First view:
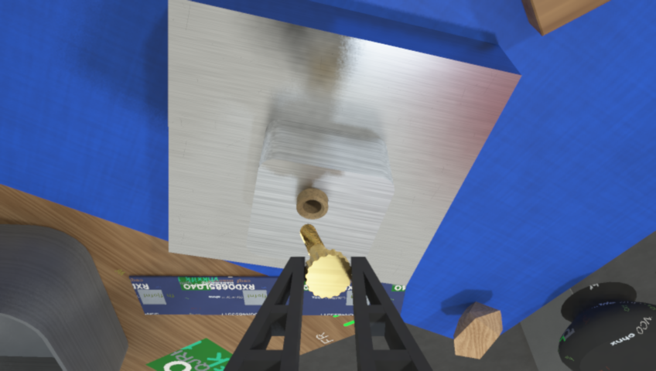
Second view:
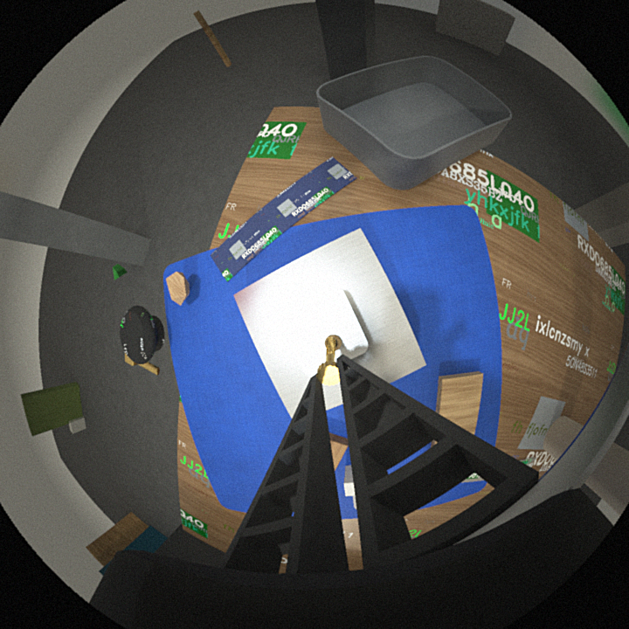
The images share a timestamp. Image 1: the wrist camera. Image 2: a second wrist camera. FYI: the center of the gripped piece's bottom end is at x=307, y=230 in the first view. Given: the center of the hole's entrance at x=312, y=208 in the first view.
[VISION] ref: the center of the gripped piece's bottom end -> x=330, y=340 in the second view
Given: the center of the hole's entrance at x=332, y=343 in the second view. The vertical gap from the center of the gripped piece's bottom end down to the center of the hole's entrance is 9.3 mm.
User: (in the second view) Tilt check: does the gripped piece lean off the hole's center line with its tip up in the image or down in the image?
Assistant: up
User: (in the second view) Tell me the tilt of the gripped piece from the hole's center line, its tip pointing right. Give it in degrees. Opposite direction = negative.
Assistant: -4
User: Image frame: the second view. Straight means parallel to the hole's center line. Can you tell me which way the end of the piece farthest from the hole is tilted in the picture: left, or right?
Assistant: Right
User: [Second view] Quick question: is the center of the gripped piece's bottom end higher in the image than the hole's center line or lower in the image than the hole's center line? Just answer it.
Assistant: higher
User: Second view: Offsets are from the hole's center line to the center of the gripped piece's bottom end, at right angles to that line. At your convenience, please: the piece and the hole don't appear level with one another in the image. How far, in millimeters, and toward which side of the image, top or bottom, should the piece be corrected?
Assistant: Toward the bottom, 3.1 mm
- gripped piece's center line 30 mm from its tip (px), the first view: x=325, y=267
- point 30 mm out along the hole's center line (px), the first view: x=310, y=270
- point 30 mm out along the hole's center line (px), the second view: x=328, y=350
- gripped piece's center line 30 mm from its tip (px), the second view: x=329, y=369
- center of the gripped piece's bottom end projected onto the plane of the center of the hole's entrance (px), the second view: x=332, y=338
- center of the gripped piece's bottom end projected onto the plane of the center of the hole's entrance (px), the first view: x=308, y=213
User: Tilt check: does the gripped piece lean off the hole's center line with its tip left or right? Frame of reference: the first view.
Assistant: left
